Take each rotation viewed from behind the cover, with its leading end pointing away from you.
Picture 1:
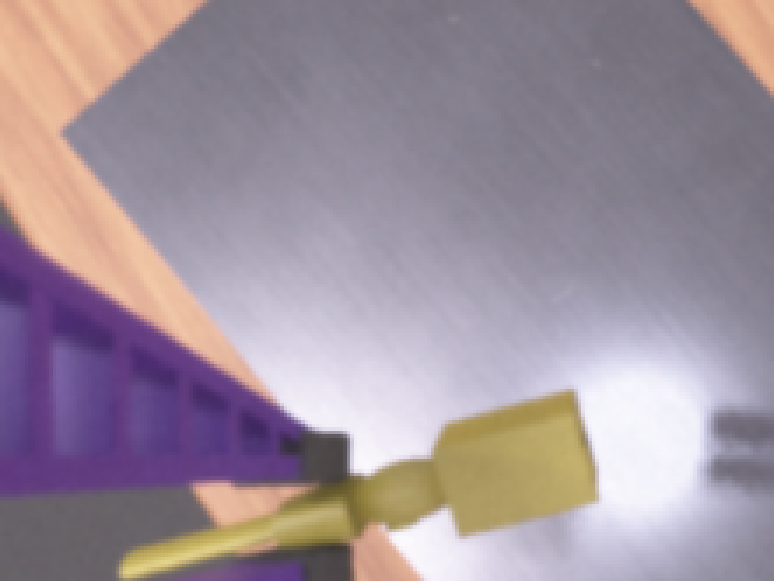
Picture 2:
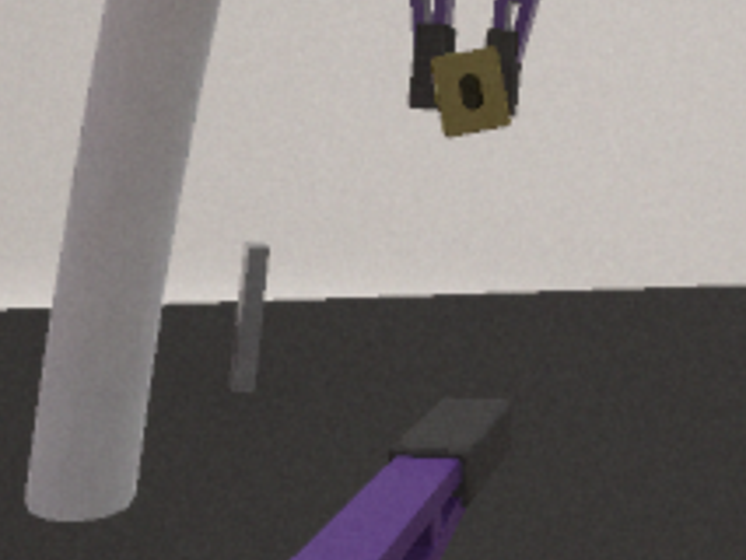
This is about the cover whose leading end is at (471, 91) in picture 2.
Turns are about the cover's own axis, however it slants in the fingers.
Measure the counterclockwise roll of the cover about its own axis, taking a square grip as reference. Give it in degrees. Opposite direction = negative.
-17

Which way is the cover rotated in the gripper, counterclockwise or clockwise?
Clockwise
